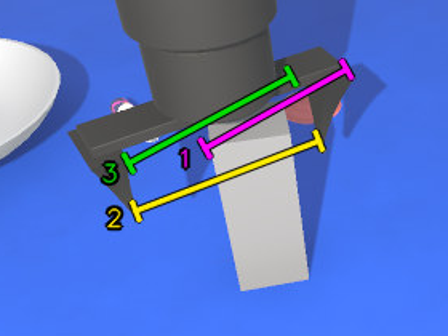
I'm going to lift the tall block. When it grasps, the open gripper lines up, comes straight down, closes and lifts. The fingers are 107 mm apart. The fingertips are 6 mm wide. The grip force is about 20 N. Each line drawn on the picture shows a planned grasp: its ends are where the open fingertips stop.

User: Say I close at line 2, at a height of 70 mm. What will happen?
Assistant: It's held firmly, and lifts cleanly.
